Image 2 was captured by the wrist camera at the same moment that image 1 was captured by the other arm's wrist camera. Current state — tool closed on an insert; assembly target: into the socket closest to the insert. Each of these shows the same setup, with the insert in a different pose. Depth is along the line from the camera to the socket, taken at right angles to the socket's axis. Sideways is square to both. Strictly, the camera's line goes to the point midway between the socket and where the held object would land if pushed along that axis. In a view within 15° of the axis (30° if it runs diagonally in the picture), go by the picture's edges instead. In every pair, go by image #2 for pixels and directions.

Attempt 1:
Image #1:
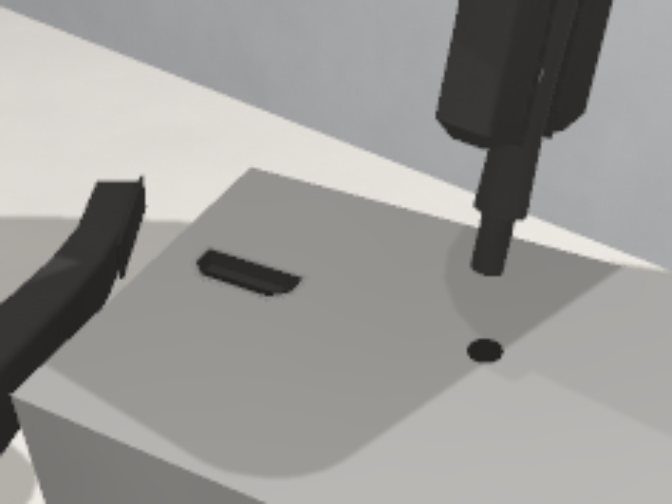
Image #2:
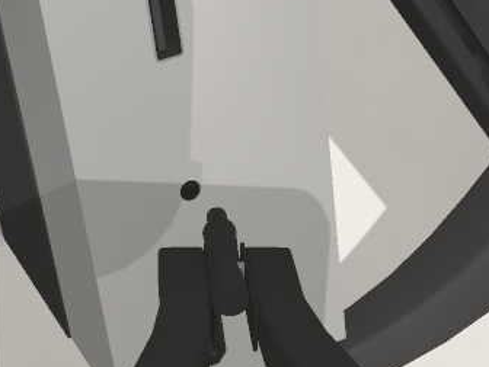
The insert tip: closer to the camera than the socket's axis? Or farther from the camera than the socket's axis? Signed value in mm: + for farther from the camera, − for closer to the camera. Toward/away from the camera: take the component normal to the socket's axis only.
-0.1

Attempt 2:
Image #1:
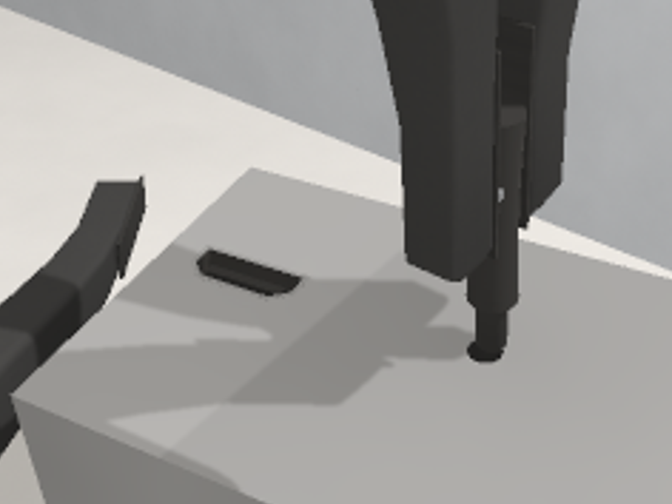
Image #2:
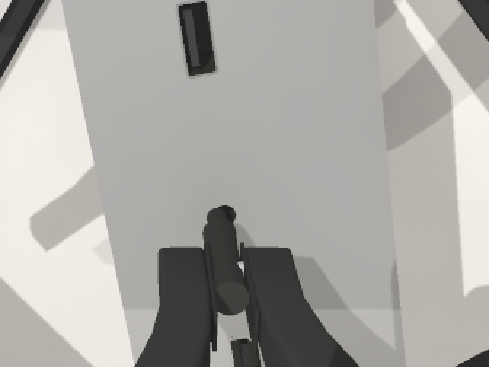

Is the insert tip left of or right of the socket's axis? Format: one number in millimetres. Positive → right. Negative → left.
-1.4
